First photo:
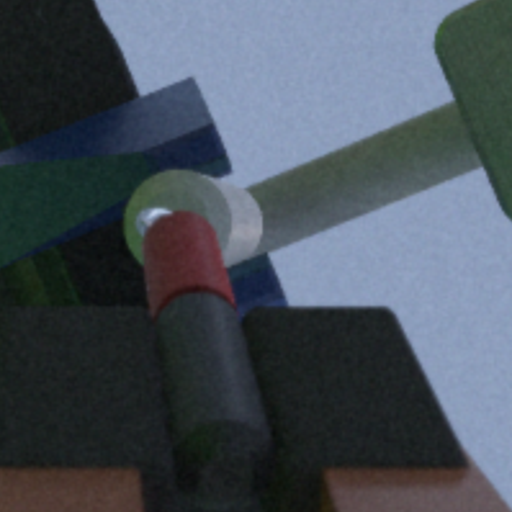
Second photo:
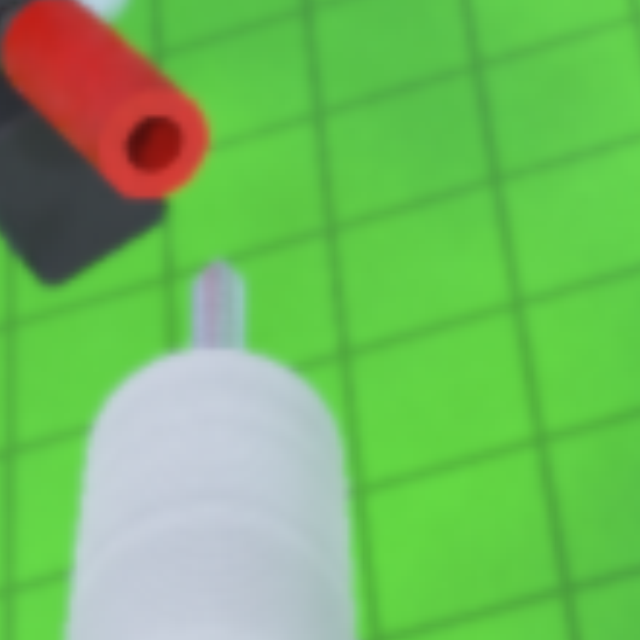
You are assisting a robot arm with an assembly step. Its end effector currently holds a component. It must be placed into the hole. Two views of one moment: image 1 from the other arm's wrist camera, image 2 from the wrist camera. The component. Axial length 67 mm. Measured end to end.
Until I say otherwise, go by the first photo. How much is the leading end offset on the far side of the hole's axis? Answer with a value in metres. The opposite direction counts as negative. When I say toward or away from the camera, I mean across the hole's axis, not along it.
+0.0009

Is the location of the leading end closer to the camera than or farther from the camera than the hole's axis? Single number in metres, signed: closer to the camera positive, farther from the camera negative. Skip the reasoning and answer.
-0.0009

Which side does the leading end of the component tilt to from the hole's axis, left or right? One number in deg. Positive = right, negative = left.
-7.6

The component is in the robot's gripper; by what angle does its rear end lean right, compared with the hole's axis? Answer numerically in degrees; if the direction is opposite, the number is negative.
+7.6

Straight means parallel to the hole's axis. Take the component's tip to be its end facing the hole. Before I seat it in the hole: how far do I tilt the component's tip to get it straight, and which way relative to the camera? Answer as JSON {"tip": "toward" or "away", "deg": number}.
{"tip": "away", "deg": 21.3}

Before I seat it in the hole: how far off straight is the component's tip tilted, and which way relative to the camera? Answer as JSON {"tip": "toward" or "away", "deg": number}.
{"tip": "toward", "deg": 21.3}

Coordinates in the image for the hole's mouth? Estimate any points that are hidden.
x=179, y=246

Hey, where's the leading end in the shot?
x=143, y=222

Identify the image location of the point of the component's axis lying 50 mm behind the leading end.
x=206, y=224

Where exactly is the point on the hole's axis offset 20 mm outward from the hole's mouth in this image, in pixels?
x=164, y=169

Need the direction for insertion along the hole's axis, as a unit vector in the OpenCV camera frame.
[0.00, 0.41, -0.91]

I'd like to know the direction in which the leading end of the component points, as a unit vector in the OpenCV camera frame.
[-0.20, 0.08, -0.98]

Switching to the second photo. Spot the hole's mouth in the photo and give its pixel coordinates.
x=154, y=144

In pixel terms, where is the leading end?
x=219, y=262

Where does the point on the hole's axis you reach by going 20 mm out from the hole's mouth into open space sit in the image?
x=312, y=295

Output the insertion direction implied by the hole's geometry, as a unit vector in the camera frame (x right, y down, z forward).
[-0.38, -0.30, 0.88]

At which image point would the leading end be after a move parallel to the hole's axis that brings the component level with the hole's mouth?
x=150, y=194

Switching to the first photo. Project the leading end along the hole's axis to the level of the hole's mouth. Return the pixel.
x=149, y=262
